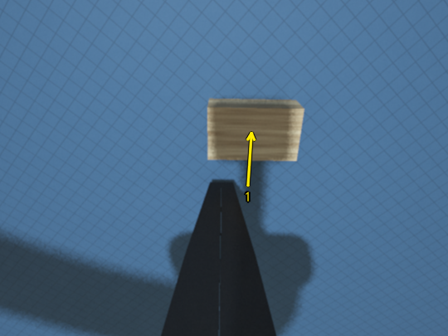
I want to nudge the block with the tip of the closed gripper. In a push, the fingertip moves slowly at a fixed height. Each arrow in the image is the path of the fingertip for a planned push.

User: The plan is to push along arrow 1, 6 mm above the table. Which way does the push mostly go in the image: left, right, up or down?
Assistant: up

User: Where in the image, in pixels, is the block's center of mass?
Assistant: (252, 129)

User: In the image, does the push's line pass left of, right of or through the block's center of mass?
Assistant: Through it

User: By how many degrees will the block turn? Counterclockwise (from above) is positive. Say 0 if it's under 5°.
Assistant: 0
